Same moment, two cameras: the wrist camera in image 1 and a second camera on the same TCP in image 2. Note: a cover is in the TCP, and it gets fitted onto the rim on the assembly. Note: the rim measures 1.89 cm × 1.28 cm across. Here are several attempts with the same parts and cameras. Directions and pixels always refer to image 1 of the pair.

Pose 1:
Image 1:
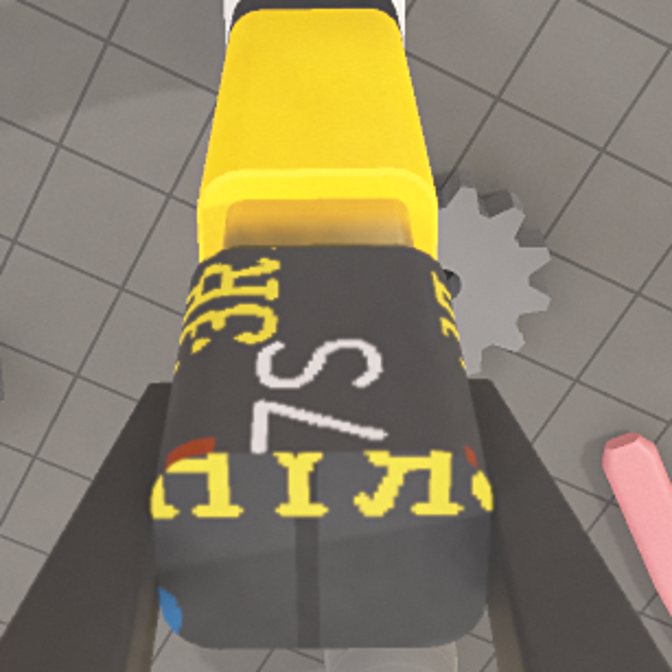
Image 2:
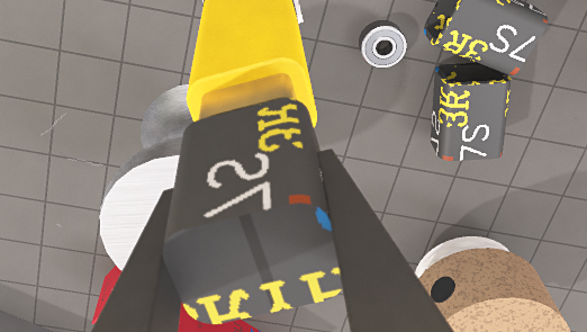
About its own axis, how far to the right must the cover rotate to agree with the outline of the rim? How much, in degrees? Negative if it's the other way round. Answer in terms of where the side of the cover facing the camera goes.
0
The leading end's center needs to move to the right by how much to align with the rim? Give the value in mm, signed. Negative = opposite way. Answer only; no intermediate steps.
0.0
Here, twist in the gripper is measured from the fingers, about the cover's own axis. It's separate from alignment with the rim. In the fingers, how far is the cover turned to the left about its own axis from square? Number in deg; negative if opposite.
0
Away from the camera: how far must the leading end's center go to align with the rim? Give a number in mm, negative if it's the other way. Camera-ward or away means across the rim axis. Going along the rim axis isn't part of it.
0.0
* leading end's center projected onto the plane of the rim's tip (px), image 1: (318, 303)
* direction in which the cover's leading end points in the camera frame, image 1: [0.01, -0.41, 0.91]
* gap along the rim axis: 4.9 mm

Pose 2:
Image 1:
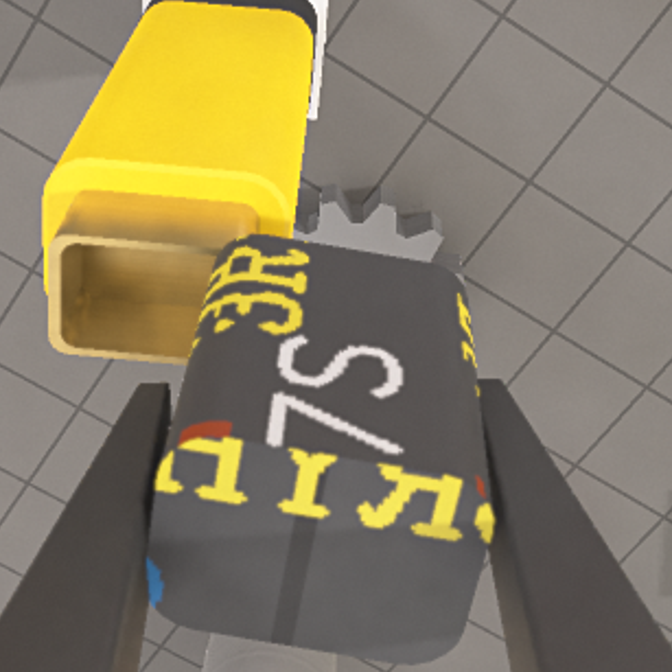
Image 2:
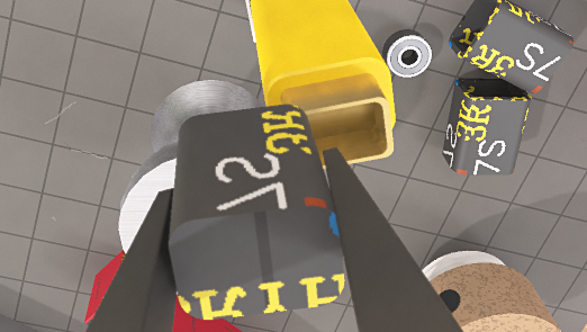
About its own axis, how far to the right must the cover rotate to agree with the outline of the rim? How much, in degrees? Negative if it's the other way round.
-5
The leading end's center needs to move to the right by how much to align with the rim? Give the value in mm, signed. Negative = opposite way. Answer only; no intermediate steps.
-17.4
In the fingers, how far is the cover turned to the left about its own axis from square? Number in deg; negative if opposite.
-10
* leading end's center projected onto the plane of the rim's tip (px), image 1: (332, 326)
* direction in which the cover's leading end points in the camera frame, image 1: [0.06, -0.41, 0.91]
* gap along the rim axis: 0.4 mm
